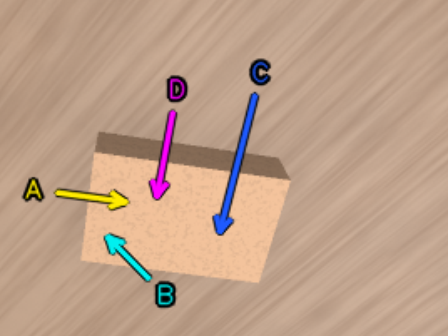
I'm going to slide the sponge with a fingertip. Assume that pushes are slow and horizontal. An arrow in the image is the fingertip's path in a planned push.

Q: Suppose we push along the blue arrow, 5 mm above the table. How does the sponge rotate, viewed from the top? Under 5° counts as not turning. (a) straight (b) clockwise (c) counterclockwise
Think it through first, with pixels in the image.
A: The push goes from [254, 95] to [219, 231].
In the image, it goes mostly down.
The center of mass is at [180, 208]. Projected to the push's height, it's at [179, 201].
The push's line passes right of the center of mass.
Pushing down, right of the center of mass, turns it clockwise.
Answer: b
